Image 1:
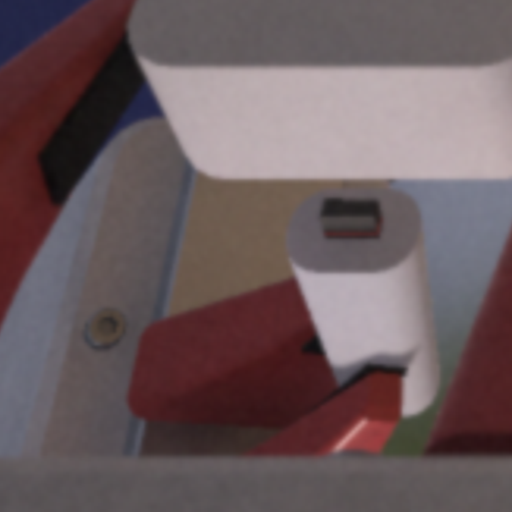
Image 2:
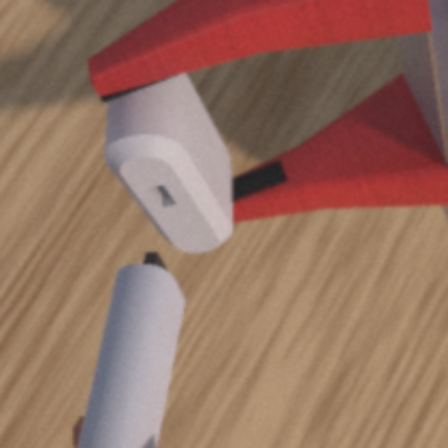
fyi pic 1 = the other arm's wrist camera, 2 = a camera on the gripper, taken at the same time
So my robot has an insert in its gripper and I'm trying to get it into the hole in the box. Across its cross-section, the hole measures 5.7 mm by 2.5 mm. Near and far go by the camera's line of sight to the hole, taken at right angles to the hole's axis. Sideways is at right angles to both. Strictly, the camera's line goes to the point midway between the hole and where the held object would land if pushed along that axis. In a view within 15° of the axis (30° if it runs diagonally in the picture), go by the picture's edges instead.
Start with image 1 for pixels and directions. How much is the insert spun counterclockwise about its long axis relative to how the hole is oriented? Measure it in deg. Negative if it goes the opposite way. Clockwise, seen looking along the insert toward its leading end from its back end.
-3

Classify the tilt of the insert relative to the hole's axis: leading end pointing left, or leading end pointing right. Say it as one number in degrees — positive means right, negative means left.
3

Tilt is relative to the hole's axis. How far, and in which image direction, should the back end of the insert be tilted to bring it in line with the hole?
3° to the right

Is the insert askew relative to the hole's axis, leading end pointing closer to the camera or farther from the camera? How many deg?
closer, 9°

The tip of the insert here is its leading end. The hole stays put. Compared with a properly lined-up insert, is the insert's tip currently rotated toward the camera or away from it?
The tip is rotated 9° toward the camera.

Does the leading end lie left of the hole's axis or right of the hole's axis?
left

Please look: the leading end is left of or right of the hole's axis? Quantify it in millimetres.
left, 1.9 mm
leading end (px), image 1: [349, 207]
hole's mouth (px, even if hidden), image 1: [344, 127]
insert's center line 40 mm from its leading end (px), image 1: [386, 359]
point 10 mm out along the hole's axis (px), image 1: [367, 190]
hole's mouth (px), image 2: [162, 196]
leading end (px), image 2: [157, 261]
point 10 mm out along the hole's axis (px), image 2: [161, 252]
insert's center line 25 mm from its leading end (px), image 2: [123, 421]
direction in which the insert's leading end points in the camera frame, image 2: [0.01, -0.81, 0.58]
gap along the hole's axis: 12.6 mm
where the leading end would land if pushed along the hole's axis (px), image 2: [158, 188]
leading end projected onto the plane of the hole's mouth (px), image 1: [318, 128]
